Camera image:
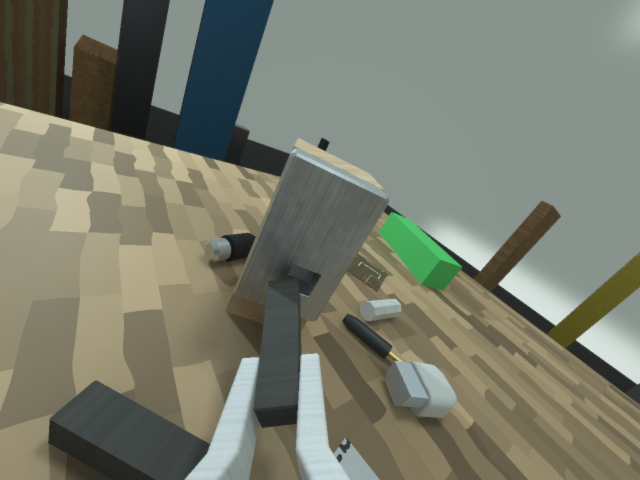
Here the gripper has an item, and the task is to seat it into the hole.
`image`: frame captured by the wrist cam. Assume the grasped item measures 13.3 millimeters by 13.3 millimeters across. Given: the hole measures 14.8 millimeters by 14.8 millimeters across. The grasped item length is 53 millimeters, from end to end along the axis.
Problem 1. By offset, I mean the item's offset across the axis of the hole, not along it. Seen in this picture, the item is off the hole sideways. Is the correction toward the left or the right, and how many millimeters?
Toward the right, 7 mm

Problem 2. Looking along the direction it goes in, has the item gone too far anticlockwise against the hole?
Yes

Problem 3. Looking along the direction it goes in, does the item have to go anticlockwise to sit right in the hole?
No

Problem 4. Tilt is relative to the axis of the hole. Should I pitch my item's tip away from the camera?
Yes.

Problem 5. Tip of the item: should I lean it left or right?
Right.

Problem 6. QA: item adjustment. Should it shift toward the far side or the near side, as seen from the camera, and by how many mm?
Near side, 1 mm

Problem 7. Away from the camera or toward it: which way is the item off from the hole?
away
